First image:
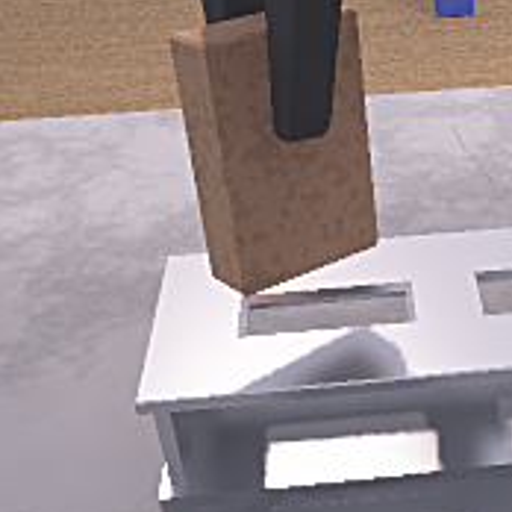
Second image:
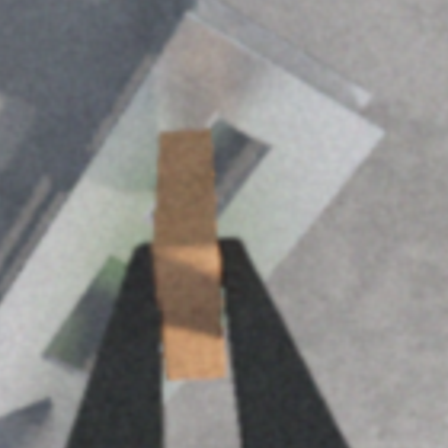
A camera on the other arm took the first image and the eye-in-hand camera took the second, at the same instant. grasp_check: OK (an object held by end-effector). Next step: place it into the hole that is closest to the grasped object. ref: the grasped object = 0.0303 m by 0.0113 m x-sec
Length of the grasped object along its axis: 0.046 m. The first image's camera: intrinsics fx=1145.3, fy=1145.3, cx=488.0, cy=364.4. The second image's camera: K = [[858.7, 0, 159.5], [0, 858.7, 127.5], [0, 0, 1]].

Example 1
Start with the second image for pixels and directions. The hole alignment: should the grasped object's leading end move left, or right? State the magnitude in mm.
right, 4 mm
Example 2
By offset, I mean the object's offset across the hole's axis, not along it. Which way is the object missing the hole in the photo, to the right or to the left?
It's missing it to the left.
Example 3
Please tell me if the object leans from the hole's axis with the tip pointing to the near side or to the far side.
near side
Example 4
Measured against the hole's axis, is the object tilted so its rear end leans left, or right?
right
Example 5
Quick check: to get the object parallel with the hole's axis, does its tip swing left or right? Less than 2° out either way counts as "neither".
right
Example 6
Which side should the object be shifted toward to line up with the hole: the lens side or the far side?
the far side
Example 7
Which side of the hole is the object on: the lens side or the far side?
the lens side
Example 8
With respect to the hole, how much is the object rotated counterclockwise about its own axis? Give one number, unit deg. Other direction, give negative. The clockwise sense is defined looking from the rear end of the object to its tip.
35.6
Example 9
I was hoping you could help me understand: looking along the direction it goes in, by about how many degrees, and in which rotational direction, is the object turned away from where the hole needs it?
35.6° counterclockwise
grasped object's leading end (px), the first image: (297, 263)
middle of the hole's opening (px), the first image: (326, 308)
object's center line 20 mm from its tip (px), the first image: (284, 163)
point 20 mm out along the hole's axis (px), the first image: (315, 219)
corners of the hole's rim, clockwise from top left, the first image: (247, 298), (404, 284), (408, 319), (244, 333)
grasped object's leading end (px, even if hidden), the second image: (189, 187)
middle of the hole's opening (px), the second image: (205, 183)
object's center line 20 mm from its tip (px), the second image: (190, 237)
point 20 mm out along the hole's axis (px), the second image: (202, 226)
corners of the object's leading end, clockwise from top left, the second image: (162, 132), (207, 130), (215, 239), (172, 241)
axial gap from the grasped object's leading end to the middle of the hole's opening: 14 mm
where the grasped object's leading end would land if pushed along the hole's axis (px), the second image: (192, 159)
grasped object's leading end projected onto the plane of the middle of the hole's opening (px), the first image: (306, 326)
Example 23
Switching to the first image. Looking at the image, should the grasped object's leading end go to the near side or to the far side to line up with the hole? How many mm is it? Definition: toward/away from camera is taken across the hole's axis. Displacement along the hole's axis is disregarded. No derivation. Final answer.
far side, 6 mm
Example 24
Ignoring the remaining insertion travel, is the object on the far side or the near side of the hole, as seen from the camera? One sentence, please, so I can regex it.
It is on the near side.
